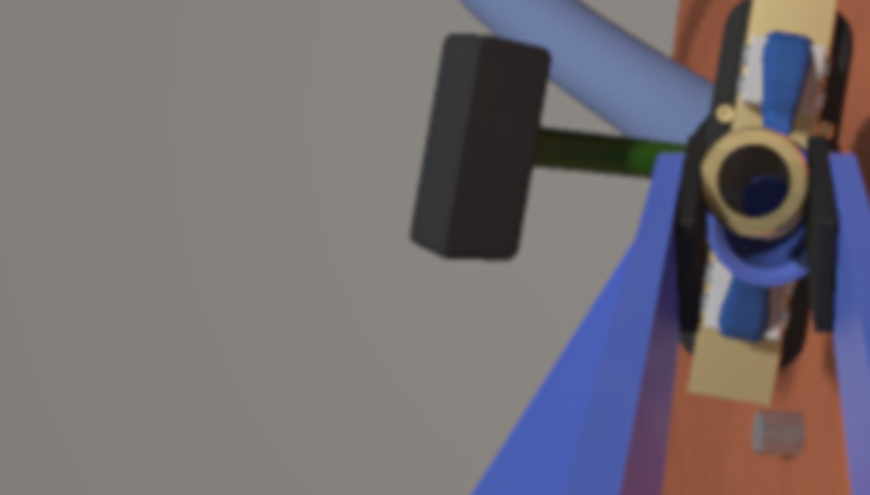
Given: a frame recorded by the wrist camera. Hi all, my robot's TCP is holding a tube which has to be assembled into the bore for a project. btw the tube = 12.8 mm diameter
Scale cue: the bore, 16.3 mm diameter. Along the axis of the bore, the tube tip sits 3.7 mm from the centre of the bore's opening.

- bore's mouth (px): (767, 226)
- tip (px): (767, 201)
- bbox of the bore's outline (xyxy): [721, 180, 814, 271]
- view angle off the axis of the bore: 12°
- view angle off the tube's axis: 3°
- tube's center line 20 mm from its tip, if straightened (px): (766, 224)
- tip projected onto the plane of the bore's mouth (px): (767, 197)
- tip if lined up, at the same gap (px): (767, 230)
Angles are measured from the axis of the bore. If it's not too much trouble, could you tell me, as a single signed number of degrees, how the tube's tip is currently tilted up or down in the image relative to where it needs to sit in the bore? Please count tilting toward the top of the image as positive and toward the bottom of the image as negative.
-13°
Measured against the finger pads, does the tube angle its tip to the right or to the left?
right
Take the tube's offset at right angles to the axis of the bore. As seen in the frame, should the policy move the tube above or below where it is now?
Below
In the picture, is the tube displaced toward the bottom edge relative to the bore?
No
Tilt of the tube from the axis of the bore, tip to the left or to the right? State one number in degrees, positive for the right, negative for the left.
1
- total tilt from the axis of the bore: 13°
